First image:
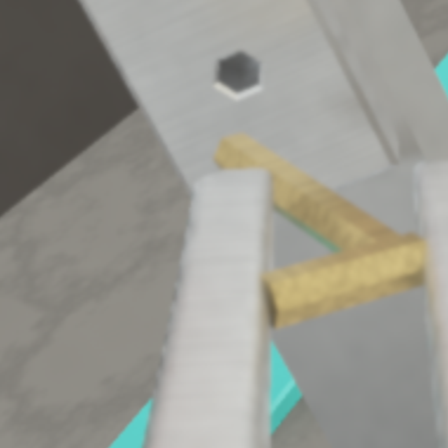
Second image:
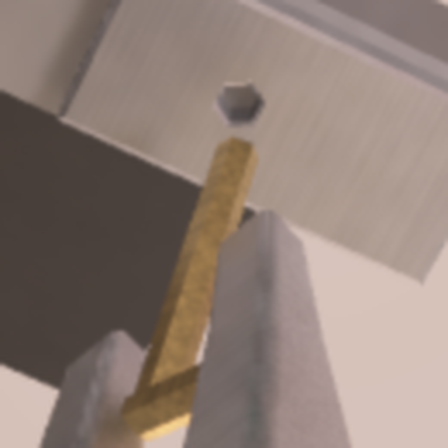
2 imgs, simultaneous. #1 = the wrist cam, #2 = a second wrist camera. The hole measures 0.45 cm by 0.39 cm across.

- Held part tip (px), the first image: [232, 153]
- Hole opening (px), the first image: [239, 74]
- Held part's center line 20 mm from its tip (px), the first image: [333, 221]
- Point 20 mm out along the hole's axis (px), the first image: [232, 183]
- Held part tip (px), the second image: [238, 150]
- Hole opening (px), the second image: [239, 104]
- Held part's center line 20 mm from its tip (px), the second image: [186, 311]
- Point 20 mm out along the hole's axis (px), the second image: [237, 171]
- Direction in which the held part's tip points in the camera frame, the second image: [0.19, -0.68, 0.71]
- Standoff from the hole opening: 14.6 mm
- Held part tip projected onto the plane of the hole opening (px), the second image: [240, 103]
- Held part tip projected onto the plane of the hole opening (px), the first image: [237, 75]

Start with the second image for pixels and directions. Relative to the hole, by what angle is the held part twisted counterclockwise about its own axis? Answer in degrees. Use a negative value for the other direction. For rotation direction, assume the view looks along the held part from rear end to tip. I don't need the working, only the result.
-23

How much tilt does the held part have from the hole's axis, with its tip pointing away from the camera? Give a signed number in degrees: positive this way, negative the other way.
-26

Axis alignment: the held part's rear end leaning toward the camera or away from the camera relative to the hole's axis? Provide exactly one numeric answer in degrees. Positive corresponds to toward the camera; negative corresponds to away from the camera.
-26

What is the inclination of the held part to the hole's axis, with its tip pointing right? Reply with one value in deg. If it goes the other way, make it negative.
12

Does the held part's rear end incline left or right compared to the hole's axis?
Left
